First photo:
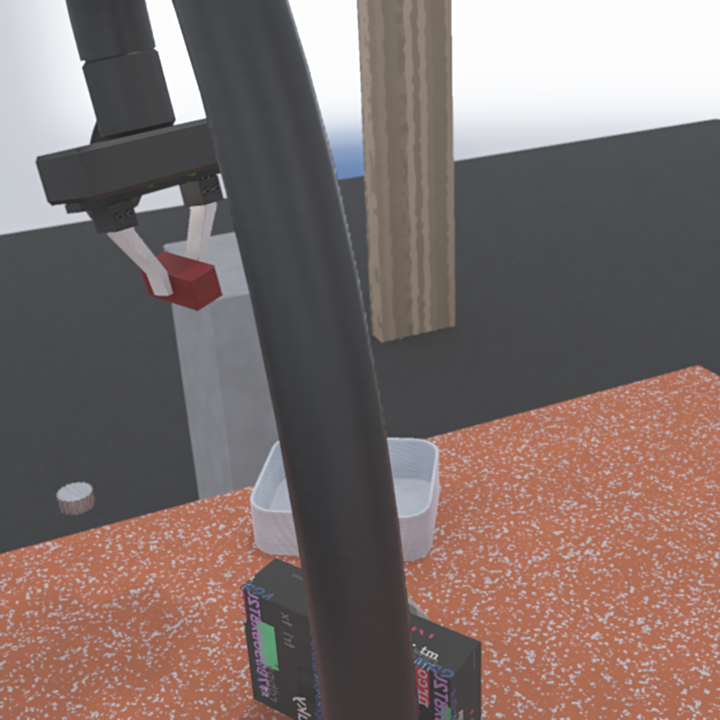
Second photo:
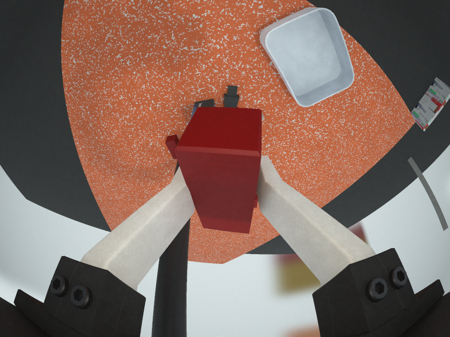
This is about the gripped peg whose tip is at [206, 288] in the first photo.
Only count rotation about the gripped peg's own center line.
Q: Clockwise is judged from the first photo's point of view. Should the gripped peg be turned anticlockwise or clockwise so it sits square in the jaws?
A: Clockwise

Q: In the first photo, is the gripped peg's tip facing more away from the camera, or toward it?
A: Toward

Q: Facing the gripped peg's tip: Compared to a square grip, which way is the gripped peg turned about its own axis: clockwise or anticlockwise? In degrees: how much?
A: Anticlockwise, 10°
